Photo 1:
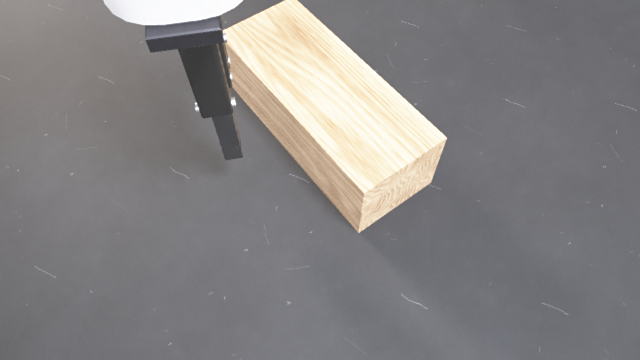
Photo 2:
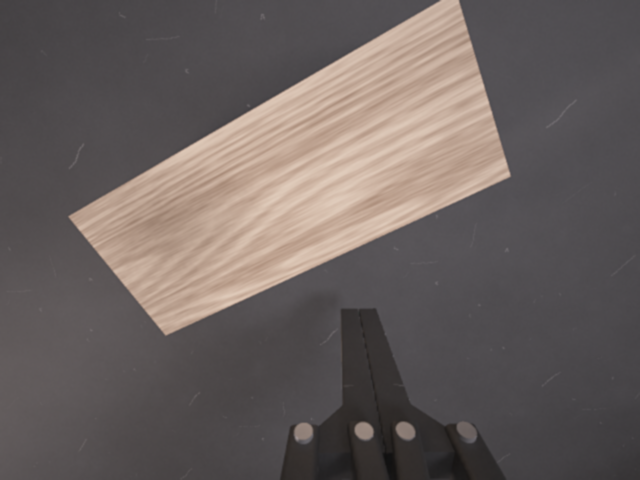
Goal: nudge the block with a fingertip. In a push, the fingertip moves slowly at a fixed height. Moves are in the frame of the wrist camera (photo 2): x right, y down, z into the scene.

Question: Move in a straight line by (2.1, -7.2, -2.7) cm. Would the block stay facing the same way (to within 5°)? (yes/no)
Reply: no

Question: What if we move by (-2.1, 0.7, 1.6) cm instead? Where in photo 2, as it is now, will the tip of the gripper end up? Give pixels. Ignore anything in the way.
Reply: (311, 323)

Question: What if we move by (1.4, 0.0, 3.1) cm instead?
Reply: (376, 303)
